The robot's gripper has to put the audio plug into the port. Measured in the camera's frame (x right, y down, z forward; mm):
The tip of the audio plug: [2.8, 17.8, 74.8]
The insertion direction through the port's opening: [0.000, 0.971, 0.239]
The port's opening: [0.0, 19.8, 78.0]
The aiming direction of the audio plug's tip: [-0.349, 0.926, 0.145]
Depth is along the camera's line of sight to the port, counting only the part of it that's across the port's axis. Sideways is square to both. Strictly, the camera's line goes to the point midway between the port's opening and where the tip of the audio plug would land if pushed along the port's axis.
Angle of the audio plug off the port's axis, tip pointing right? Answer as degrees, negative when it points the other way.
-20

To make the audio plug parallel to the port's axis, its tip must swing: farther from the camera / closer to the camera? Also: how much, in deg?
farther, 5°

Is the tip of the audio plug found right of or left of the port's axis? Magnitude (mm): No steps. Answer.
right, 2.9 mm

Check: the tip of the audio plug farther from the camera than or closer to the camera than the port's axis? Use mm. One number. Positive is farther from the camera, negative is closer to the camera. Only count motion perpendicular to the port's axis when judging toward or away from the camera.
-2.5
